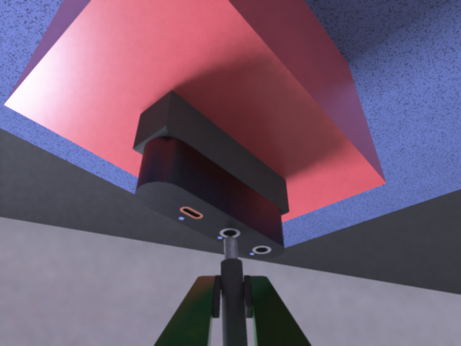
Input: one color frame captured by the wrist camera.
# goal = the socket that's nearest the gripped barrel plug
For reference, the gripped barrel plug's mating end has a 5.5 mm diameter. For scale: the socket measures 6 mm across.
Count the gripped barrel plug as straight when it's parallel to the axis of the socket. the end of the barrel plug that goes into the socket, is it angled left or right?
left
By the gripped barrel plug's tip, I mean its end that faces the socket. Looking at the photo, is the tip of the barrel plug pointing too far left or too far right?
It's pointing too far left.
